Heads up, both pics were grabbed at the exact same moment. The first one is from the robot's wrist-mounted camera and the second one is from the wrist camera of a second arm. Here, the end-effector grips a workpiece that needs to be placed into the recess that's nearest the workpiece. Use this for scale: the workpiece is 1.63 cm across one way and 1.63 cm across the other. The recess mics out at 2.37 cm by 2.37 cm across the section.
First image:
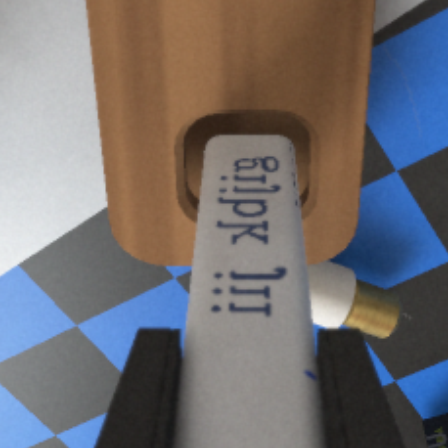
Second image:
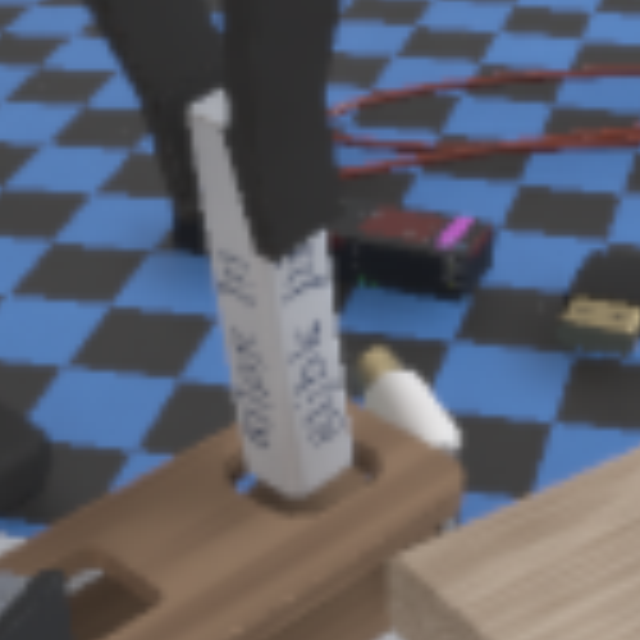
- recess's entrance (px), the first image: [247, 172]
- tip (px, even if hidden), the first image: [249, 173]
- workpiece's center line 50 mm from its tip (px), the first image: [249, 359]
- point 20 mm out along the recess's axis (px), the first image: [247, 240]
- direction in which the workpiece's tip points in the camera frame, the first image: [0.00, -0.41, 0.91]
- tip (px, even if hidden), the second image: [299, 464]
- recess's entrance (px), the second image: [303, 467]
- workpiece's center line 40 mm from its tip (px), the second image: [273, 288]
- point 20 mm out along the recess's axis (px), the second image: [297, 379]
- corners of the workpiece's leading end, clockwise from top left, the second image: [244, 467], [302, 429], [355, 460], [297, 500]
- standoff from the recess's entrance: 0.9 mm
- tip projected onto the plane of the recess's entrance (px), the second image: [300, 467]
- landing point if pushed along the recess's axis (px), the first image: [249, 170]
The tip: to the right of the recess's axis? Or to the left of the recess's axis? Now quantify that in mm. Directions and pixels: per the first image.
right, 0.4 mm
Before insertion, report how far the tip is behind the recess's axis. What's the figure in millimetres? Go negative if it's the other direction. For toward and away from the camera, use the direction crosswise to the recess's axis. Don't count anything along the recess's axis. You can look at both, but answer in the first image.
-0.4
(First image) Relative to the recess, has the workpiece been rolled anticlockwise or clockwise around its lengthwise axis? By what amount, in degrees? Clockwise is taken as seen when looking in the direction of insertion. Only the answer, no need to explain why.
0°
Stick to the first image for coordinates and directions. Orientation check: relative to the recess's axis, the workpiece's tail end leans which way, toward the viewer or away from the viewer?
toward
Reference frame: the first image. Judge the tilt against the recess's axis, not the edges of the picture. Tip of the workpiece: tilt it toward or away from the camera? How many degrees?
Toward, 5°
